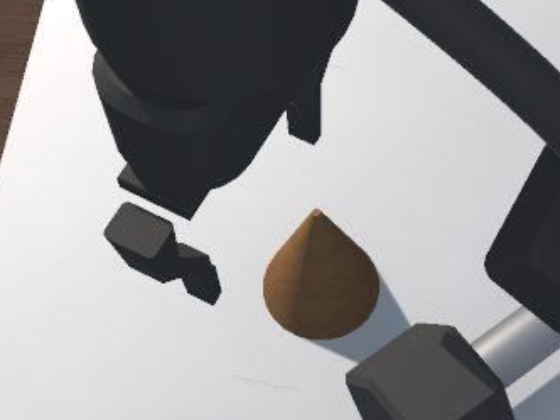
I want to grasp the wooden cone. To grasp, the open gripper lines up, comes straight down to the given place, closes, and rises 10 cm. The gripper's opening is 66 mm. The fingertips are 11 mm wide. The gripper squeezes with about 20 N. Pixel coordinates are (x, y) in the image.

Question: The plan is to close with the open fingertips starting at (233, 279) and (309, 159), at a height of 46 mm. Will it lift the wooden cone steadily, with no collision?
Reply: No.
